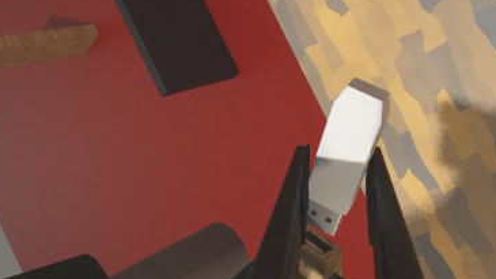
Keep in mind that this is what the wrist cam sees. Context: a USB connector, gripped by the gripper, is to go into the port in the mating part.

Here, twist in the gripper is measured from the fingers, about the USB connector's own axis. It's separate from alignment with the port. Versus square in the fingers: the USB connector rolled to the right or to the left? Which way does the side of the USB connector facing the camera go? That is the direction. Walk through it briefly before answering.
Across its tip, its midline runs from (303, 216) to (335, 232)
Square in the fingers, that would run from (301, 221) to (336, 228)
So it's rolled about 21° to the left
So: Left
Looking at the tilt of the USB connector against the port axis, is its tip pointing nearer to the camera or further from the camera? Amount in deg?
Further, 6°
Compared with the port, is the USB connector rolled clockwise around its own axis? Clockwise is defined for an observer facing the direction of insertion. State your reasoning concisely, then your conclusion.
Across its tip, its midline runs from (303, 216) to (335, 232)
Matched to the port, that would run from (307, 213) to (331, 236)
So it's rolled about 25° anticlockwise
So: No
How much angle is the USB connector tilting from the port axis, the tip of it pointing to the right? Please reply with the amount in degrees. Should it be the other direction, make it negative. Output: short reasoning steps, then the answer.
Tip at (319, 224)
50 mm back along its center line: (364, 100)
If it were straight, that would be at (318, 87)
The difference has a component of 45.8 px to the right
At about 3.55 px/mm, that's 45.8 / 3.55 = 12.9 mm
Its back end leans asin(12.9 / 50) = 15° that way, so its tip points to the left
So: -15
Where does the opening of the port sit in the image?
(315, 242)
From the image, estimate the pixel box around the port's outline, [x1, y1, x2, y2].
[297, 230, 333, 255]
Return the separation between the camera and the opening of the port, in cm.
18.1 cm
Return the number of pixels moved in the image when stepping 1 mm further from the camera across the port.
2.0
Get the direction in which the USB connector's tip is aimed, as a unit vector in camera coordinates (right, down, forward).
[-0.29, 0.79, 0.54]
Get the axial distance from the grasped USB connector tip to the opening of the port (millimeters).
8.5 mm
